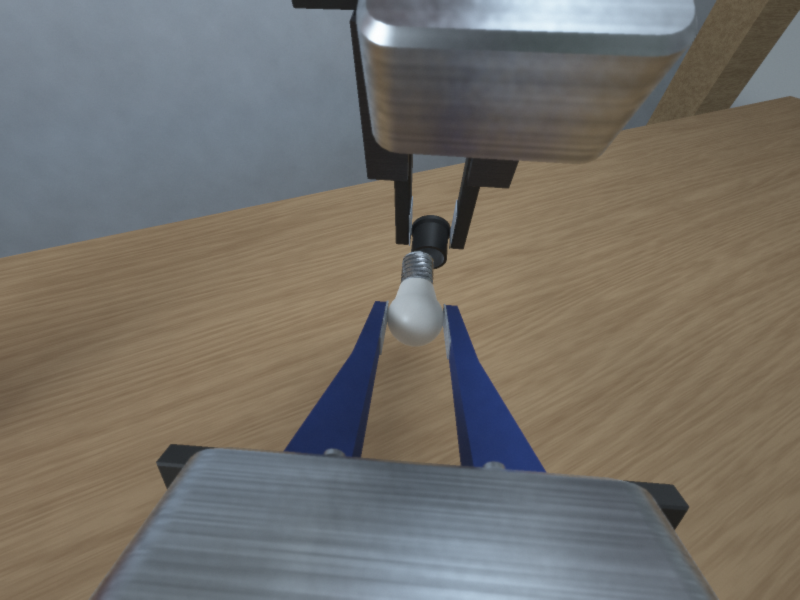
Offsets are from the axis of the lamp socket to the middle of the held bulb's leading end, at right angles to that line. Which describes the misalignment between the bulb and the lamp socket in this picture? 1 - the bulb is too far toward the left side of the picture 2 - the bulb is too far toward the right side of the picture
1
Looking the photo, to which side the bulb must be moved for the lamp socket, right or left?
Right
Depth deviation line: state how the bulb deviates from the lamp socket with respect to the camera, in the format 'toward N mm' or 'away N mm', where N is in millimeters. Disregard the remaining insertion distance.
toward 8.7 mm
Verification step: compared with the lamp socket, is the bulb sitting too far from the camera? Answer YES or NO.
NO
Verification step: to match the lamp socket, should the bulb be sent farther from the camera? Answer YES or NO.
YES
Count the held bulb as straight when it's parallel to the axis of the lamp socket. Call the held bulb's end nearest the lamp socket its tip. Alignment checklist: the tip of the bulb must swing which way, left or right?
right
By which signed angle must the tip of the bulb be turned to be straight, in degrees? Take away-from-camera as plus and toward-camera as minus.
+2°
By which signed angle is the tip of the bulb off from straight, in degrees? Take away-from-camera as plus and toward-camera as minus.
-2°
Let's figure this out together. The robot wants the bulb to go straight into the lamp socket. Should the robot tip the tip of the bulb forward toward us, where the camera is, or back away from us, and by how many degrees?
Back away from us, 2 degrees.
